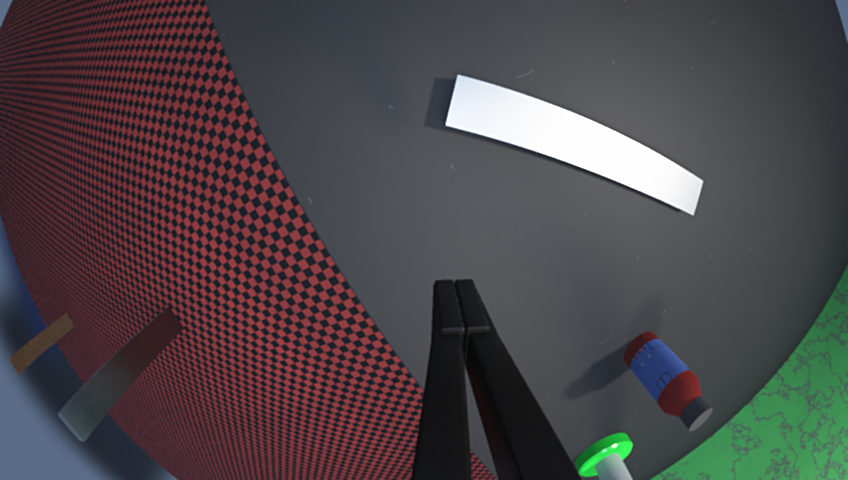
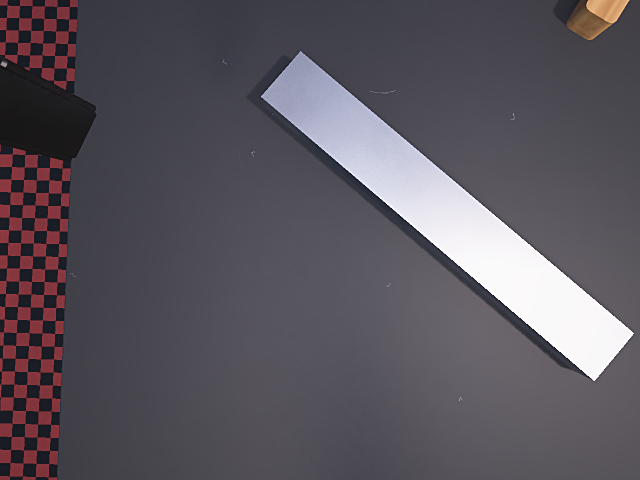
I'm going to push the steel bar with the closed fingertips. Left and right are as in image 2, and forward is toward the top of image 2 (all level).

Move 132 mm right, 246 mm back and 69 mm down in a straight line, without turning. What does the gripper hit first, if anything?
The bottle
